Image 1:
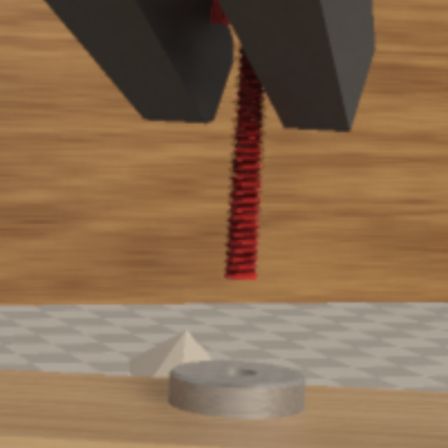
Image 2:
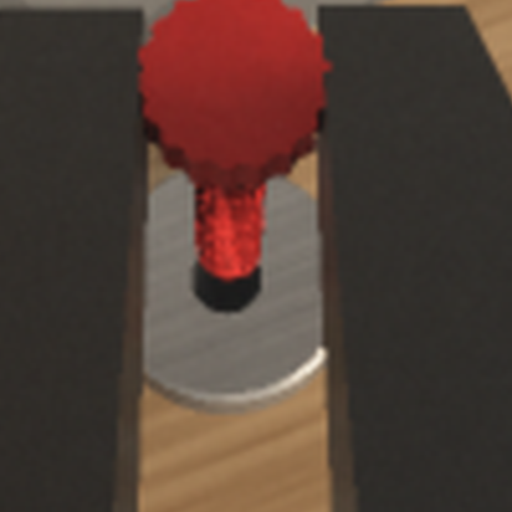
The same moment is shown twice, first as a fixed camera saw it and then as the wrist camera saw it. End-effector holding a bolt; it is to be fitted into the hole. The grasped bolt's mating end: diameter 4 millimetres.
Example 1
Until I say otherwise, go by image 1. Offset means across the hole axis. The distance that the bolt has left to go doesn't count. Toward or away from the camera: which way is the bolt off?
Toward the camera
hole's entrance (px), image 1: (238, 372)
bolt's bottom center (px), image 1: (240, 278)
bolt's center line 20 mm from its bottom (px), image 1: (250, 94)
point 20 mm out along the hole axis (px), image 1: (248, 194)
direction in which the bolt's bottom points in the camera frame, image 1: [-0.05, 0.96, 0.27]
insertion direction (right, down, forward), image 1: [-0.05, 0.96, 0.27]
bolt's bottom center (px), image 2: (228, 247)
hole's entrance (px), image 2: (226, 278)
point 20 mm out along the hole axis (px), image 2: (229, 186)
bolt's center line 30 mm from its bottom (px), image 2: (233, 83)
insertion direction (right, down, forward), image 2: [0.02, 0.37, 0.93]
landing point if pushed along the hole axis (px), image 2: (227, 293)
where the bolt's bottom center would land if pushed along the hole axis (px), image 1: (235, 373)

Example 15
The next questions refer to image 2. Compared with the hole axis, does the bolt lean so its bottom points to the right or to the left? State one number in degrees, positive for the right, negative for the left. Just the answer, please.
0
